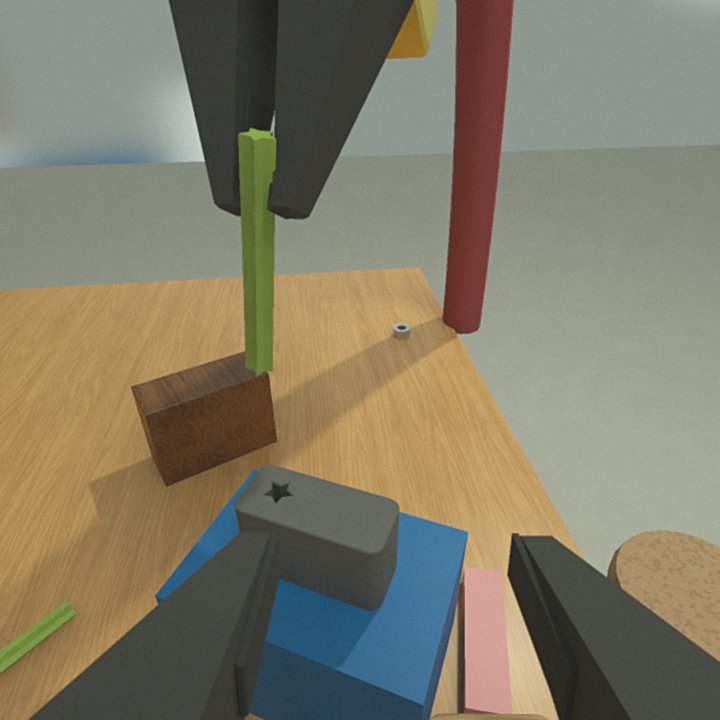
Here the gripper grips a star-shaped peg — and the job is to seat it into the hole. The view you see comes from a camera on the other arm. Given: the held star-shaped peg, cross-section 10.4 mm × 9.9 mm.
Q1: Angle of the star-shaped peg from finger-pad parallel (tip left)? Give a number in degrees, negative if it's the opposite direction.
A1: 13

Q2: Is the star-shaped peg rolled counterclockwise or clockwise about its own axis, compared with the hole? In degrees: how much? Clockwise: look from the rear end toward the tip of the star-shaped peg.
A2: 0 degrees

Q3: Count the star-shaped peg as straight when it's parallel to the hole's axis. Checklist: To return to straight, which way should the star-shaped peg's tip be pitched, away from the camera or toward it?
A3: The tip should be pitched 9° toward the camera.

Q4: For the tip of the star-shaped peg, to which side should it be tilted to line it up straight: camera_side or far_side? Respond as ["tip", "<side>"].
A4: ["tip", "camera_side"]

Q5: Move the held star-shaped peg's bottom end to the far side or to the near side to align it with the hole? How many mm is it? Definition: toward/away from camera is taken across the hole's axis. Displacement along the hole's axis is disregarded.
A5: 0 mm

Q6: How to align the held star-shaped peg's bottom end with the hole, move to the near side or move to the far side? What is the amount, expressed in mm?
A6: 0 mm
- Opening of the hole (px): [278, 491]
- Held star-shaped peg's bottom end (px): [260, 366]
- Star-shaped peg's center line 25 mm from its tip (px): [259, 313]
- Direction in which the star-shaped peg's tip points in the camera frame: [-0.12, 0.76, 0.64]
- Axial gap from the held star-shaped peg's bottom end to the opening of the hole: 68 mm
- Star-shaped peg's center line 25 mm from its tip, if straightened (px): [252, 308]
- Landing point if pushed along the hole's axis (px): [276, 491]
